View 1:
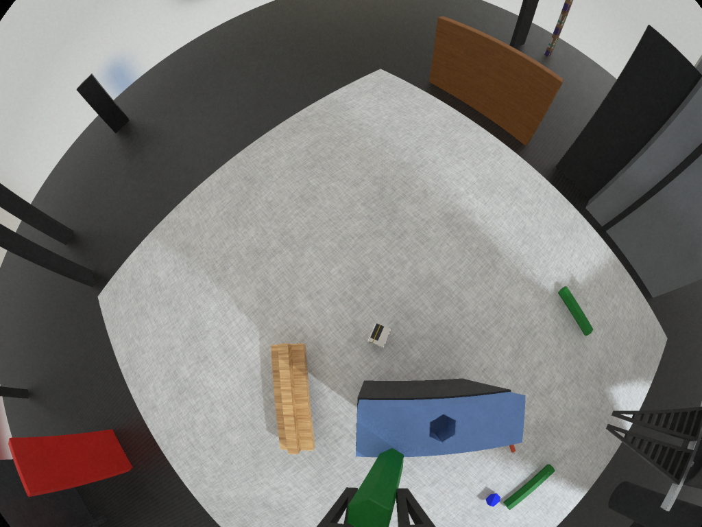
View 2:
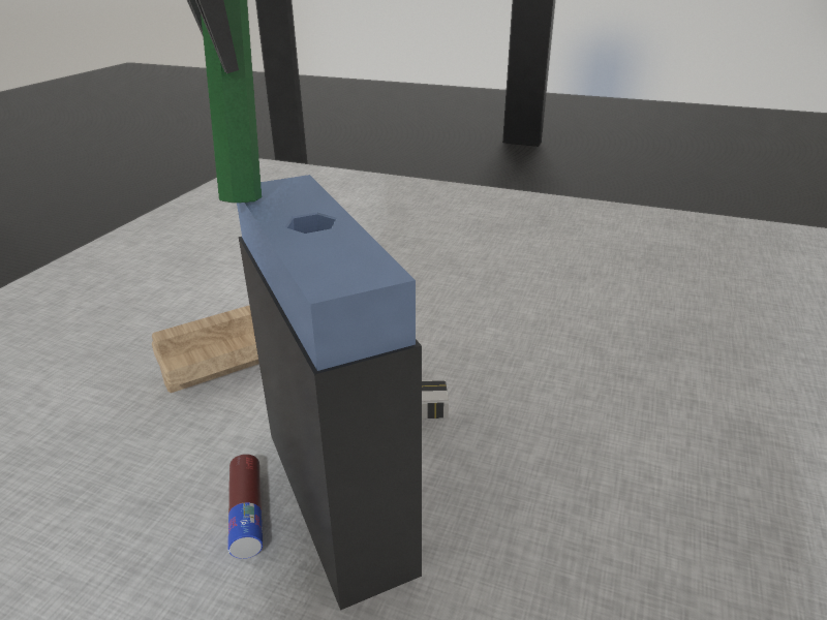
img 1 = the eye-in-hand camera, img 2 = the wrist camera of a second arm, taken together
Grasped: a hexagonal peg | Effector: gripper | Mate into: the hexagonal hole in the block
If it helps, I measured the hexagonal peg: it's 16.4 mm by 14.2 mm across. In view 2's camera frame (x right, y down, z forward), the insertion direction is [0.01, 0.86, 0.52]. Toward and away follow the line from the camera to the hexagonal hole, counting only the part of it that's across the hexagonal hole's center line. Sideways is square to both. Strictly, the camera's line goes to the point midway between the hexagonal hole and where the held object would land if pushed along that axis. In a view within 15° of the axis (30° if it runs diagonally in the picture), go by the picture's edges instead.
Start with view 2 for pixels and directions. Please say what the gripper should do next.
Tilt the hexagonal peg's back end 3 deg to the left and 10 deg toward the viewer, pivoting on its tip. Shift the hexagonal peg 24.7 mm to the right and 25.7 mm toward the viewer. Then push it straight in.
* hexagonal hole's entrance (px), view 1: [443, 428]
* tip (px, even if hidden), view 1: [391, 460]
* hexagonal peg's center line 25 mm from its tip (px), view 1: [386, 473]
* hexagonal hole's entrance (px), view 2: [311, 222]
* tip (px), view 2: [240, 199]
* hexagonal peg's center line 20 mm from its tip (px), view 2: [236, 146]
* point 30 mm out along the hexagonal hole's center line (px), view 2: [303, 140]
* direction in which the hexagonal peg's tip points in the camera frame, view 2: [-0.01, 0.94, 0.35]
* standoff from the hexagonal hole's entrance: 1.6 mm
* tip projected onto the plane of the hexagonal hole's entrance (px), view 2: [241, 203]
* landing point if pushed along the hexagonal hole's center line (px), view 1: [391, 459]

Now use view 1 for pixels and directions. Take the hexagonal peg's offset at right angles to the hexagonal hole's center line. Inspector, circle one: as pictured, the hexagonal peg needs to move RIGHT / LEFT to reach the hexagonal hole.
Right
